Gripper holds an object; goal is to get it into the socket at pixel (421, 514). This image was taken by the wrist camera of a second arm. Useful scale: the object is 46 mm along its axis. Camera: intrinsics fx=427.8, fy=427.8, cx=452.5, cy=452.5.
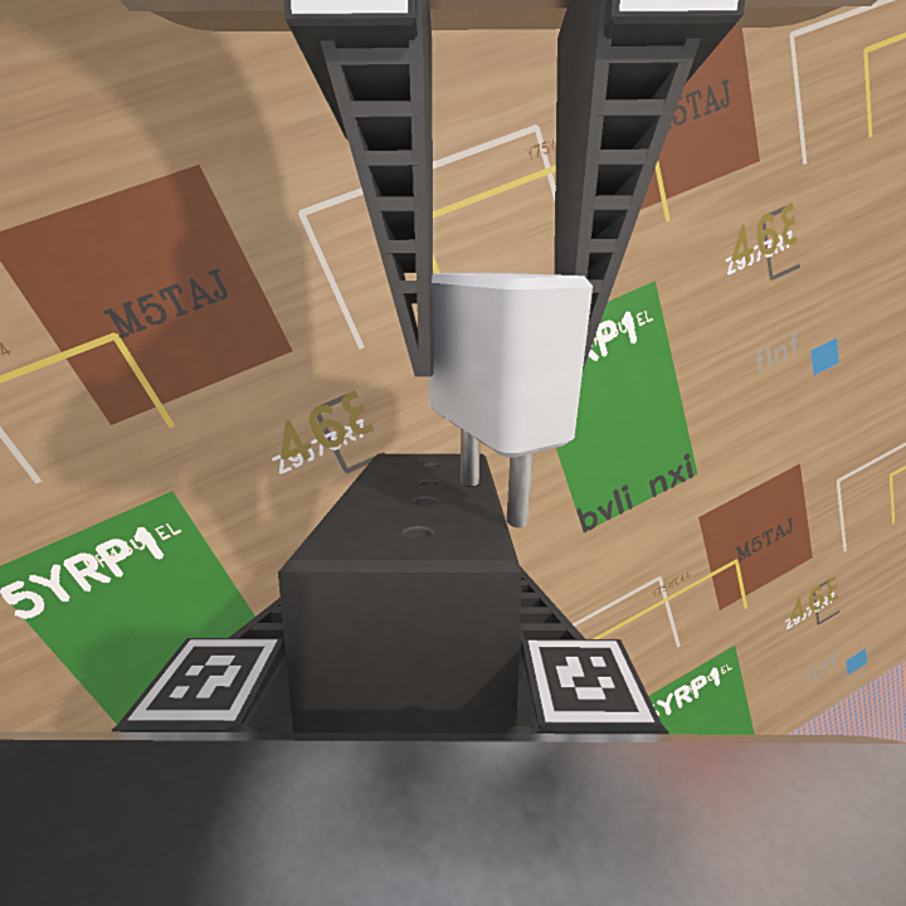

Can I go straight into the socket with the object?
Not yet. Swing the object's back end 12 degrees to the far side, pivoting on its tip. Roll it 28 degrees clockwise, as seen from its back end. Move the object 15.2 mm left and 2.1 mm to the near side. Then guide it straight in.
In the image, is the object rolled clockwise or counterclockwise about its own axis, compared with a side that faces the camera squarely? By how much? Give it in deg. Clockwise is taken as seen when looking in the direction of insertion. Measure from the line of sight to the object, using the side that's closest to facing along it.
Counterclockwise, 34 degrees
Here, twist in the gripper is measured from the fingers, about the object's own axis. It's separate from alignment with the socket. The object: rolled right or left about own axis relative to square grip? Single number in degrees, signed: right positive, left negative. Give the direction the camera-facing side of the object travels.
28
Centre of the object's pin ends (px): (491, 501)
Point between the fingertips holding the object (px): (495, 375)
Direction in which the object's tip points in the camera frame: [0.00, 0.91, 0.41]
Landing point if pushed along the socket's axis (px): (491, 511)
